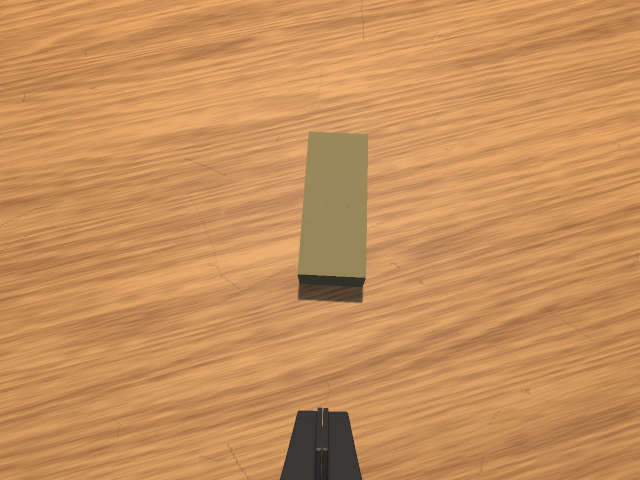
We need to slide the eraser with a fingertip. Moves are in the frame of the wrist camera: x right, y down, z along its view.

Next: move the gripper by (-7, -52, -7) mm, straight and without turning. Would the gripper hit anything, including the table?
No.

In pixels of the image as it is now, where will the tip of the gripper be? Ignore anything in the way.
(294, 235)

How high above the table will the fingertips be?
31 mm
